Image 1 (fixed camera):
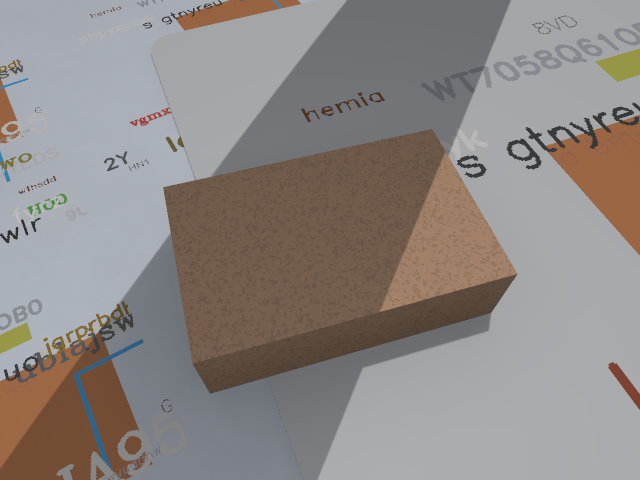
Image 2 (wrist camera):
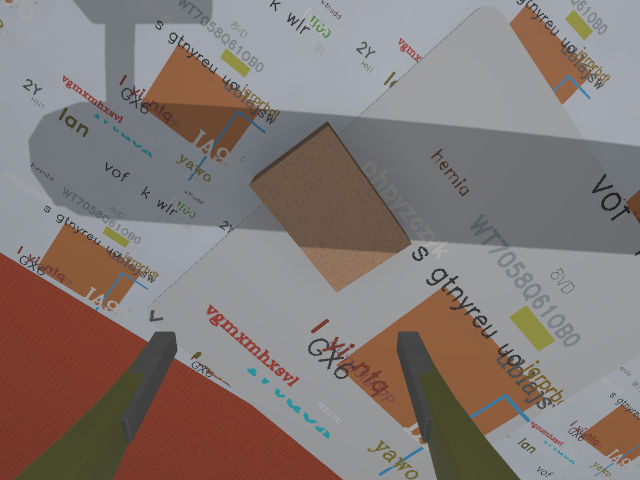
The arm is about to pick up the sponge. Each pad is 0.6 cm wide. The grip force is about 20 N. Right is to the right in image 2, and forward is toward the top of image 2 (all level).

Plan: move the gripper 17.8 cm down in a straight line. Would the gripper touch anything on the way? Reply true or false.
true
